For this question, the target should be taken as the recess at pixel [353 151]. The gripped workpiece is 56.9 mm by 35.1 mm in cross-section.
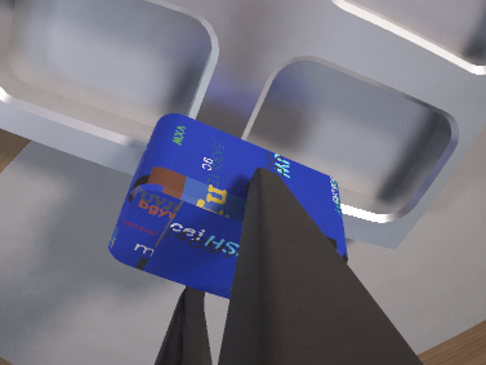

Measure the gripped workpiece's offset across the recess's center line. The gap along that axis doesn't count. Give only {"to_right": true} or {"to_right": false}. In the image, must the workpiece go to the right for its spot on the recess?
{"to_right": true}
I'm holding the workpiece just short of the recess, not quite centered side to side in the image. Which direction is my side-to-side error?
Leftward.
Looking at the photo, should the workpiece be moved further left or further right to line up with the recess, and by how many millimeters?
Further right, 38 mm
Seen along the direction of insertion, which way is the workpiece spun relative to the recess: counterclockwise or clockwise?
It's spun clockwise.
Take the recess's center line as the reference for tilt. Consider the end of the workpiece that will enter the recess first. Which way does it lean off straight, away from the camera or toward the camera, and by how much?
Toward the camera, 6°
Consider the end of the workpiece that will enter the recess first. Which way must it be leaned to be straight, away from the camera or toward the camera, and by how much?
Away from the camera, 6°
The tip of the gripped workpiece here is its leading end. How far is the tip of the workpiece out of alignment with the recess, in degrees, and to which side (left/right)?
5 degrees, right
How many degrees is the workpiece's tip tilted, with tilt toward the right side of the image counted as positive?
5°
